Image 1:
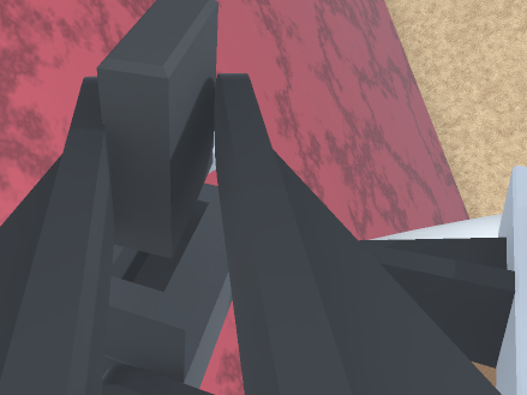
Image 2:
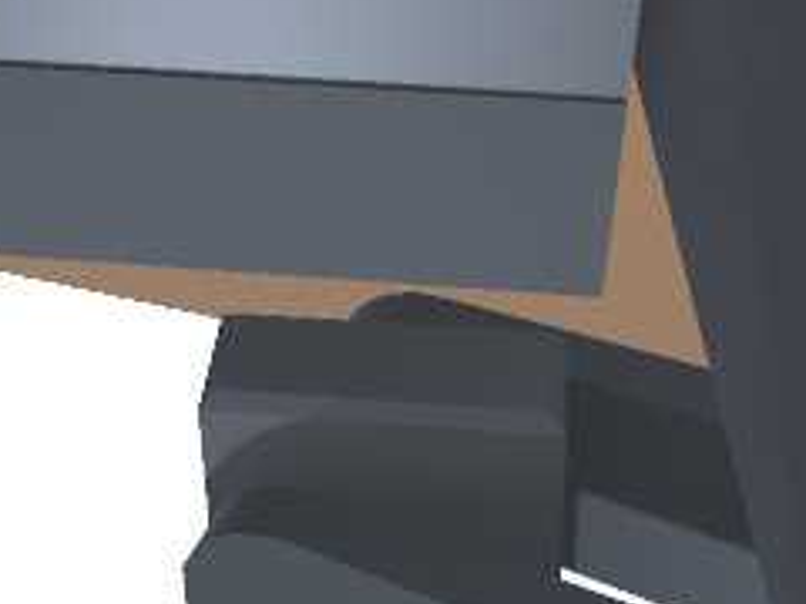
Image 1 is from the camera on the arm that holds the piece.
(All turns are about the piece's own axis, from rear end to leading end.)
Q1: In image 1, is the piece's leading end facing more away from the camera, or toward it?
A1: away

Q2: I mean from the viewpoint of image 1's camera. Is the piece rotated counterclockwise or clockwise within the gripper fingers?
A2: clockwise

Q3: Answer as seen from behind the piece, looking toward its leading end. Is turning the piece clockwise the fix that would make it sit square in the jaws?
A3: no

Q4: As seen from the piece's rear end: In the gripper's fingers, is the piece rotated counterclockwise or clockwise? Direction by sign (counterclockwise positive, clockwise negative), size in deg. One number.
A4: -19

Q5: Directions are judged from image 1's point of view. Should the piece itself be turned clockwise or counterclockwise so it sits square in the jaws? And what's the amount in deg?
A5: counterclockwise, 19 degrees
